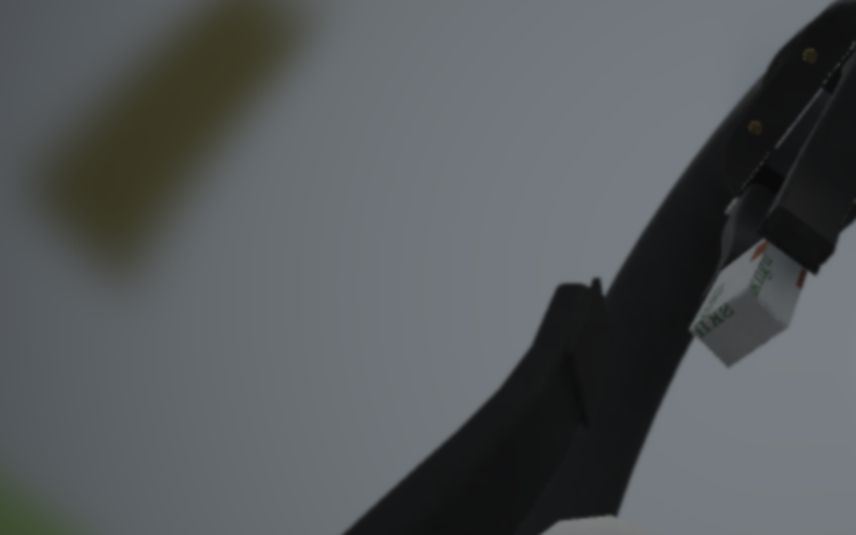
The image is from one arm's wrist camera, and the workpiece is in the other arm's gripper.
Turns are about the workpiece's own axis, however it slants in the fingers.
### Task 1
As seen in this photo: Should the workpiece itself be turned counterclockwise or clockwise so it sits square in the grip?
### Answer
counterclockwise
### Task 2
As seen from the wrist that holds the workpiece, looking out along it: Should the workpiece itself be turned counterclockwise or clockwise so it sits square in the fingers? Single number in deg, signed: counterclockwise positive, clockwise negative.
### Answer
-12
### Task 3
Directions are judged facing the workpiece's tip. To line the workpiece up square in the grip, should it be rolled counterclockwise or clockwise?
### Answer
counterclockwise
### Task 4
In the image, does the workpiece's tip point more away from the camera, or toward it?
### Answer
toward
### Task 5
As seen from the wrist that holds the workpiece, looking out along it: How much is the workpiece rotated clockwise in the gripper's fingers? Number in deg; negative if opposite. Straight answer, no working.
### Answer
-12
